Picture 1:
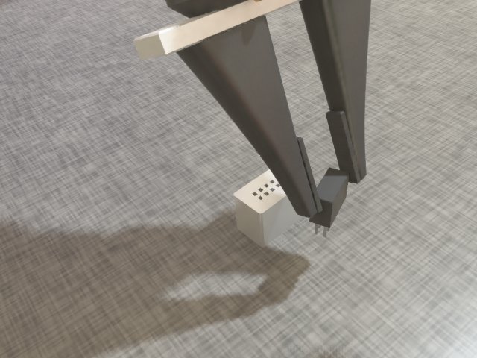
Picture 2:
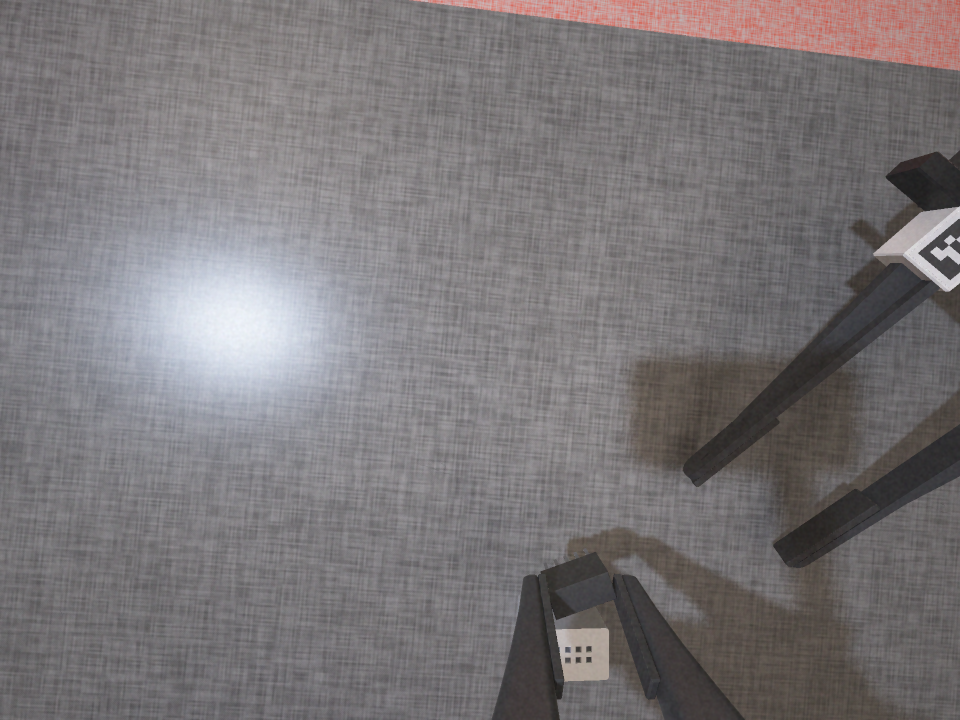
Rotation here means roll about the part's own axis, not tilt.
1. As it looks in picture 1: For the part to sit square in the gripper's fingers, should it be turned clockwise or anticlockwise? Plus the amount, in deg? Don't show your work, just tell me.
Clockwise, 20°
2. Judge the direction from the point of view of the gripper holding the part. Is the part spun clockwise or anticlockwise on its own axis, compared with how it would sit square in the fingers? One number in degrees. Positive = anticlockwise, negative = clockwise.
20
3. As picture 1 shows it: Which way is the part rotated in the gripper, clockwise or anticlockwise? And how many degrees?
Anticlockwise, 20°
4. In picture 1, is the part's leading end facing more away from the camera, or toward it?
Away
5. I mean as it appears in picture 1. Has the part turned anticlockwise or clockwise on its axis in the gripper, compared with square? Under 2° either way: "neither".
Anticlockwise
